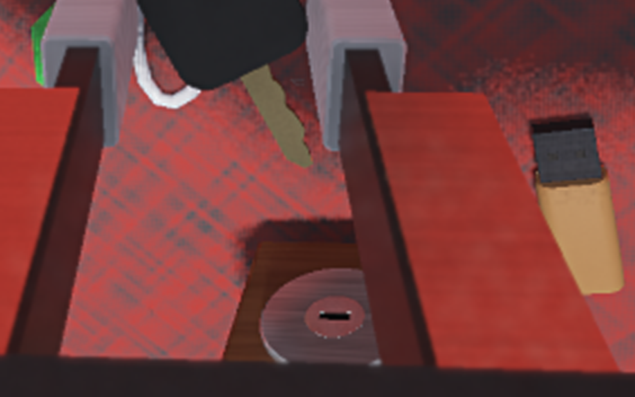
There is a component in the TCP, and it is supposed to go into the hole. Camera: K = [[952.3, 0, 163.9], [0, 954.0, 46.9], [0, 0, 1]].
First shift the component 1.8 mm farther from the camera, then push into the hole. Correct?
No. Swing the component's tail end 18° right and 6° closer to the camera, pivoting on its tip. Roll it 14° clockwise, as seen from its tail end. Then make that move, and push it straight in.
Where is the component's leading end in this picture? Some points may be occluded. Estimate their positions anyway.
(308,163)
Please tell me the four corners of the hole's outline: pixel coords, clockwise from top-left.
(320,311), (350,313), (349,320), (318,319)
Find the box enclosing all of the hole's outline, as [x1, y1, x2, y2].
[318, 311, 350, 320]
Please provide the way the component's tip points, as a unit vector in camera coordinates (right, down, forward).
[0.49, 0.83, 0.26]
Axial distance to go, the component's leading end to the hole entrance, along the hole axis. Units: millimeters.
38.2 mm
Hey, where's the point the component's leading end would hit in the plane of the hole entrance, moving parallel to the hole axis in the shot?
(334,322)
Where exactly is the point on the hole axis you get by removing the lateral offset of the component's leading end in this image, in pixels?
(308,158)
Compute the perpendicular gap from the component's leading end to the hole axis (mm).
1.8 mm
